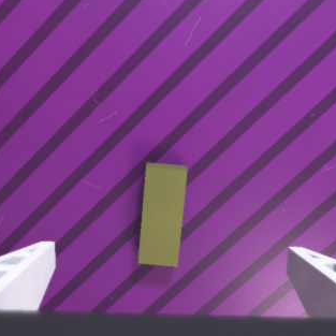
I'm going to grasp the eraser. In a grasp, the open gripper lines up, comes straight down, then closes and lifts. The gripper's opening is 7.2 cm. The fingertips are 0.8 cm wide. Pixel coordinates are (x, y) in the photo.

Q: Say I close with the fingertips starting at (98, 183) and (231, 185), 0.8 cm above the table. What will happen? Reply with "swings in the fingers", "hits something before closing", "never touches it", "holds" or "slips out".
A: holds
